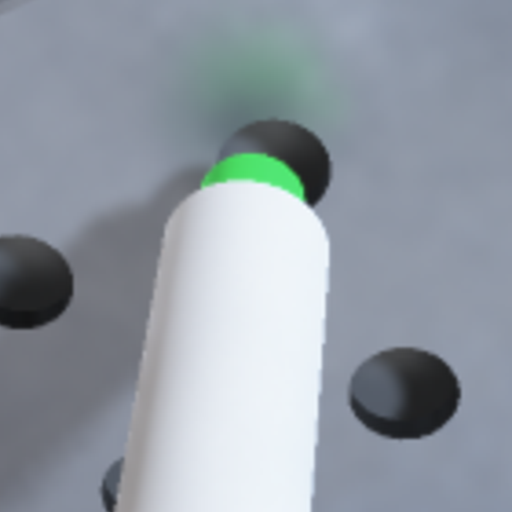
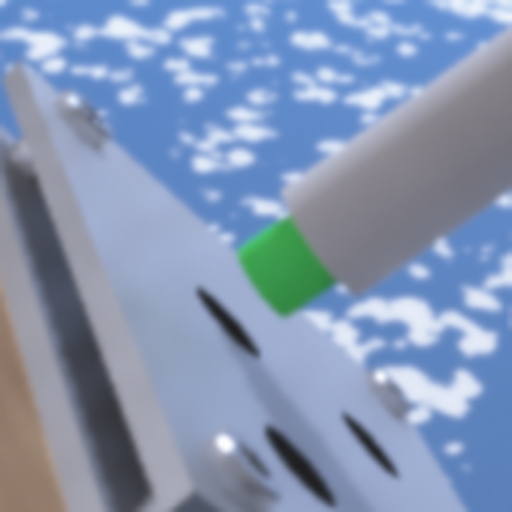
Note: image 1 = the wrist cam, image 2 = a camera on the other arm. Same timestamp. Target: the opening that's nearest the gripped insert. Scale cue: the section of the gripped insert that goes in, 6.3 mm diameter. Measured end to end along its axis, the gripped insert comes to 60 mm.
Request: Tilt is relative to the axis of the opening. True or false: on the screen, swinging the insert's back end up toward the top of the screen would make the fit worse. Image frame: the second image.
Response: False
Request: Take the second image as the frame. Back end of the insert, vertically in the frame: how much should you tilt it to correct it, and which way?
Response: 7°, up
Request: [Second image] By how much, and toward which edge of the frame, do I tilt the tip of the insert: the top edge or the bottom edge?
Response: 7° toward the bottom edge
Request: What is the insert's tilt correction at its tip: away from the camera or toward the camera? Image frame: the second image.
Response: The tip needs 3° toward the camera.
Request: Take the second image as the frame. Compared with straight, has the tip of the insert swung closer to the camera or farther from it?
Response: farther
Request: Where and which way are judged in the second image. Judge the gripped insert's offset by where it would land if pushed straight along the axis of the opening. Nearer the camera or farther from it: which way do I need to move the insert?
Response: Farther from it.
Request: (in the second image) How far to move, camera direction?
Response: 1.3 mm away from the camera.
